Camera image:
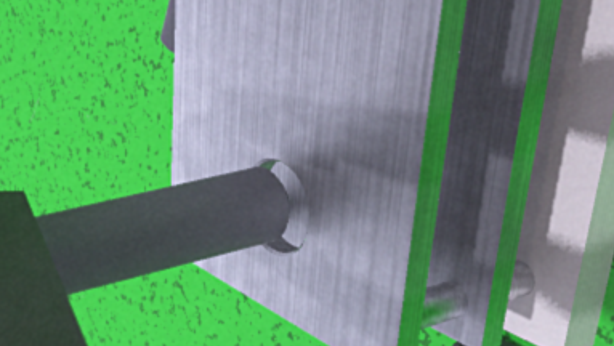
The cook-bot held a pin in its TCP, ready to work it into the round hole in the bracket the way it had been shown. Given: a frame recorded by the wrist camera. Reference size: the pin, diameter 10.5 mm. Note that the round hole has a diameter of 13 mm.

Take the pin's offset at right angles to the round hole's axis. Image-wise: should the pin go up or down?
Down
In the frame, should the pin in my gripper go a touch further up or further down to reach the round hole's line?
down
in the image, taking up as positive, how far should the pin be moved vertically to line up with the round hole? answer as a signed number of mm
-0.8 mm
